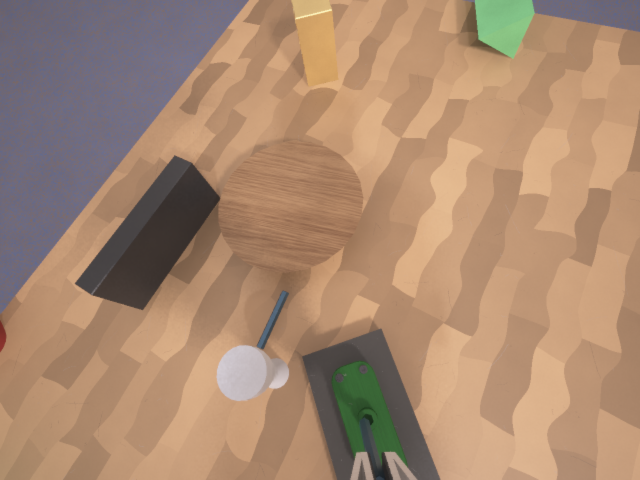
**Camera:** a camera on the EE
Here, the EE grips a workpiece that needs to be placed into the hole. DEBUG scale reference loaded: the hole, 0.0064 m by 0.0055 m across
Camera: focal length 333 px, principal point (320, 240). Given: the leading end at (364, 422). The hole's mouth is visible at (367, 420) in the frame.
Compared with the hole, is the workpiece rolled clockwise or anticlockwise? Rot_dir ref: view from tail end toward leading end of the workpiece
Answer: clockwise

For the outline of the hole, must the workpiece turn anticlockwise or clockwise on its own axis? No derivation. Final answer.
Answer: anticlockwise

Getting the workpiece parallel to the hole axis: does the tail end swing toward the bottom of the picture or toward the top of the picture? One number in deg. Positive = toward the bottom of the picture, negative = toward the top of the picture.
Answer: -23

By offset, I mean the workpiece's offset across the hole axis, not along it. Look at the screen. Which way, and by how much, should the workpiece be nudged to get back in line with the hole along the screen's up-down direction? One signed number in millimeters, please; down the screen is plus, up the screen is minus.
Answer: -0.9 mm

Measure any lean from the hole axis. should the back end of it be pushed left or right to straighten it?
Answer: left

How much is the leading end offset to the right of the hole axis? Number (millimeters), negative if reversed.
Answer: -1.9
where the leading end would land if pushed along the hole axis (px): (364, 421)
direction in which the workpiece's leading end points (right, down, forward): [-0.01, -0.01, 1.00]
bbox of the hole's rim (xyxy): [361, 413, 373, 426]
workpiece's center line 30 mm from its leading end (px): (374, 462)
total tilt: 24°
